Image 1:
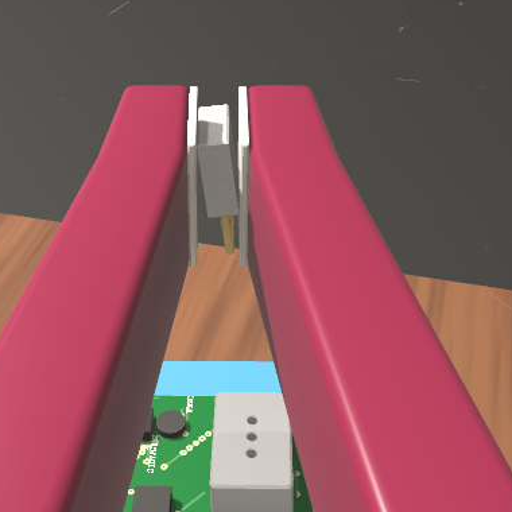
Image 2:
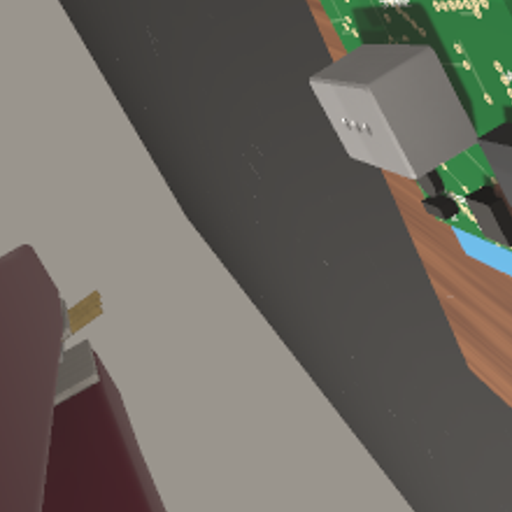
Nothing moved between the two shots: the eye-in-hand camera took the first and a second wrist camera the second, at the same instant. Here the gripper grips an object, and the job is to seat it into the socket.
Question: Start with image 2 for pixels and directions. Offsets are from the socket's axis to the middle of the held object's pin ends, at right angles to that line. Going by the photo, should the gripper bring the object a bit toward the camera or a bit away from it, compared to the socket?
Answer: A bit toward the camera, 2.3 mm.
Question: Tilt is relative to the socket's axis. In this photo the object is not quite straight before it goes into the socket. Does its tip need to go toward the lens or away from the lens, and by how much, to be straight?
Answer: Away from the lens, 3.8°
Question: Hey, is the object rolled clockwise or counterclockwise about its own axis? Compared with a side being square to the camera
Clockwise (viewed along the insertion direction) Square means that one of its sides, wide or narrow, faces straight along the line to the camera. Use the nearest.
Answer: clockwise
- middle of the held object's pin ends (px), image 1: (230, 238)
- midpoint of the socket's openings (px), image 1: (252, 436)
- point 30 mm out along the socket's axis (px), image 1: (247, 298)
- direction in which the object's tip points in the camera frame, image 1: [0.13, 0.90, 0.42]
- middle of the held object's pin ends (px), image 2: (99, 300)
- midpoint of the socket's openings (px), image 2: (356, 126)
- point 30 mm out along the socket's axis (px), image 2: (157, 249)
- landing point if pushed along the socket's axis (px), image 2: (360, 141)
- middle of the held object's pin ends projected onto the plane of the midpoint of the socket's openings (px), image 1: (237, 428)
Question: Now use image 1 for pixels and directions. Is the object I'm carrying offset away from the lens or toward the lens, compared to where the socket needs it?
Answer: It's offset away from the lens.
